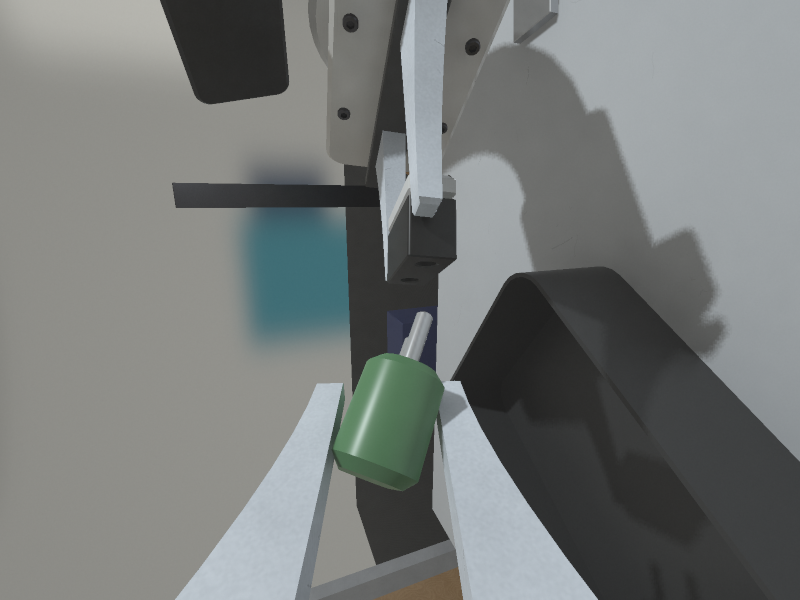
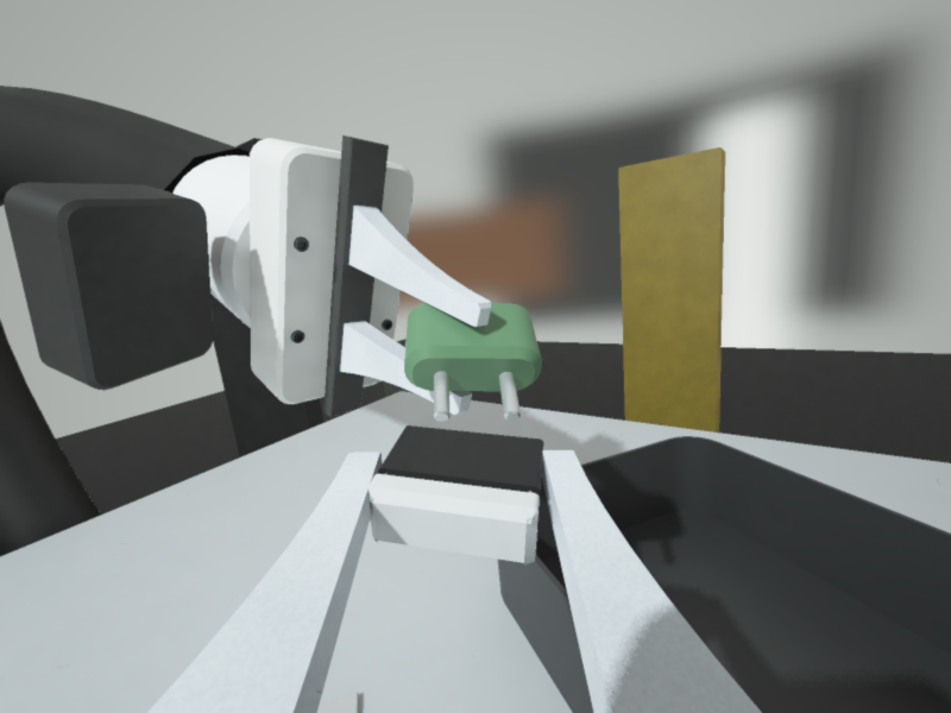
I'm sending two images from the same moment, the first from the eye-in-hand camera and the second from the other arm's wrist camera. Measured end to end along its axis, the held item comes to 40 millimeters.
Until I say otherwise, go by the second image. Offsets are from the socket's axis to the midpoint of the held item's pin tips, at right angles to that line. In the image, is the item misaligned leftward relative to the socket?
Yes
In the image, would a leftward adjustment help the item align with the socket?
No
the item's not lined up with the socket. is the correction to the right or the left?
to the right
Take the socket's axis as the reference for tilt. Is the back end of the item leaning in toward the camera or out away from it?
toward
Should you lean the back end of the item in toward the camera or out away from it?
away
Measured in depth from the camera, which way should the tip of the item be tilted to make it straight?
Toward the camera
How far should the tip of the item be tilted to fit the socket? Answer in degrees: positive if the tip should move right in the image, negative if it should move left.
-19°
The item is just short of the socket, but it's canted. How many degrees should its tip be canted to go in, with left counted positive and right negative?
+19°
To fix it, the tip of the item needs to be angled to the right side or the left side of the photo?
It needs to be angled to the left side.
